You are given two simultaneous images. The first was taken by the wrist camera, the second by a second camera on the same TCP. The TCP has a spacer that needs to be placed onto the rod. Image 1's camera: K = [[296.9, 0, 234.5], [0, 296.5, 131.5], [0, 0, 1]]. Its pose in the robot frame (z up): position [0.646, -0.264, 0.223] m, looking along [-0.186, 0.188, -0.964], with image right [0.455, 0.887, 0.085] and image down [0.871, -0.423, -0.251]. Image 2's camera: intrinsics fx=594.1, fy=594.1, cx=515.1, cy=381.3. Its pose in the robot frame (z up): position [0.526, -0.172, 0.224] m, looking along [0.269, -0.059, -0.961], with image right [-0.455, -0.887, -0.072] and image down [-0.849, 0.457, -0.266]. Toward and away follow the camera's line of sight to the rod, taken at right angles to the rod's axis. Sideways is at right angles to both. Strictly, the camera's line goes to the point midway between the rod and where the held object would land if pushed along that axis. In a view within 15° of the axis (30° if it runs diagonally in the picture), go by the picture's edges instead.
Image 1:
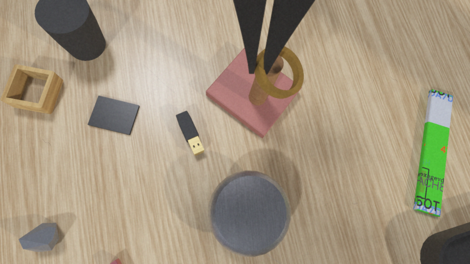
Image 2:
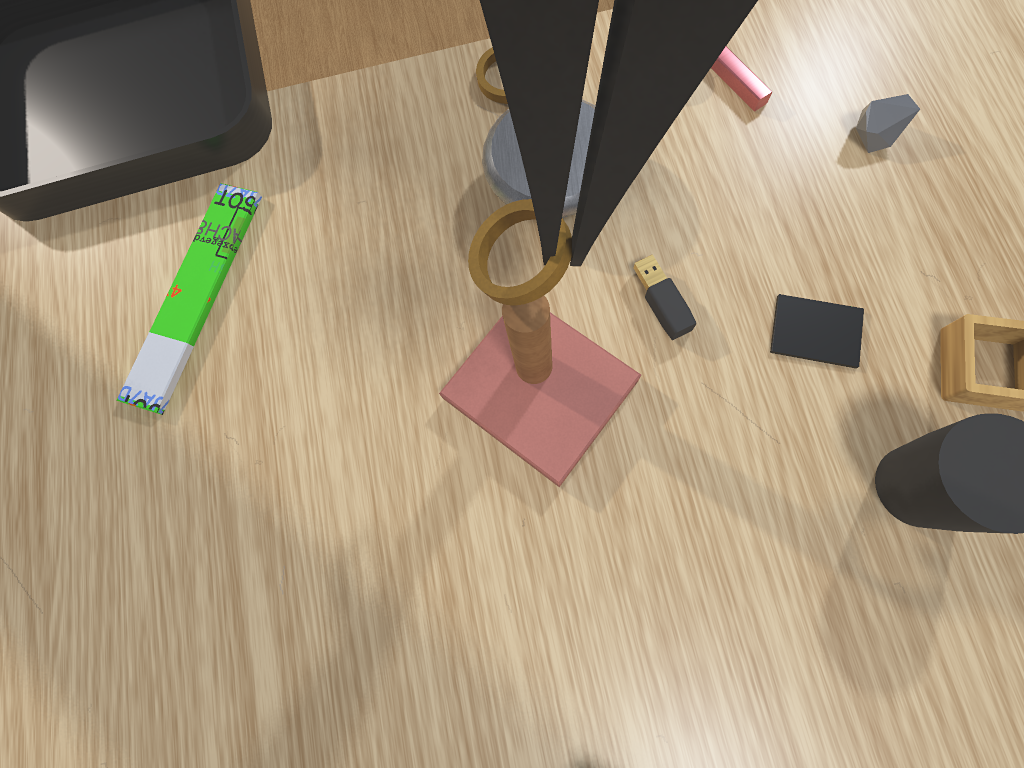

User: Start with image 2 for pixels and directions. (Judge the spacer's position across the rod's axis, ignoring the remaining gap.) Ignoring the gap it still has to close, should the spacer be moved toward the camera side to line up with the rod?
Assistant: Yes
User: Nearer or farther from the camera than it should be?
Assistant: farther
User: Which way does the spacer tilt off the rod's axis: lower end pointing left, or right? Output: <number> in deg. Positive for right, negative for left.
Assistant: 21
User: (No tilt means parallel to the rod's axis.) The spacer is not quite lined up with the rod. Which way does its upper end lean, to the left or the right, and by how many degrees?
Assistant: To the left, 21°
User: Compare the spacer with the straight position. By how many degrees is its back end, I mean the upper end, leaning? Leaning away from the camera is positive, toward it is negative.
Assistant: +5°
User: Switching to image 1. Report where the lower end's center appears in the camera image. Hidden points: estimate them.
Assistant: (276, 73)
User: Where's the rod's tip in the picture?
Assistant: (272, 62)
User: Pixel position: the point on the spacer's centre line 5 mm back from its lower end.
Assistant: (282, 70)
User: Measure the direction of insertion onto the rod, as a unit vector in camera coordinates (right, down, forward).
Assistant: [-0.08, 0.25, 0.96]
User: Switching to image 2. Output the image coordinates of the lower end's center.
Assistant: (523, 256)
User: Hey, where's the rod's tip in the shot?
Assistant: (525, 309)
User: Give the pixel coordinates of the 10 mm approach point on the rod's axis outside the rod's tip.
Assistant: (523, 295)
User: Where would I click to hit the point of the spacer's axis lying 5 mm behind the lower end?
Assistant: (515, 248)
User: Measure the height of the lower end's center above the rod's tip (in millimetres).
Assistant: 9.9
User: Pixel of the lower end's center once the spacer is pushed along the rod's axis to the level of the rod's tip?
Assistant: (525, 272)
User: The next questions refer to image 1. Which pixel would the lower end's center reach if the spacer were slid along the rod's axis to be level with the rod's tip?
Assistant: (273, 80)
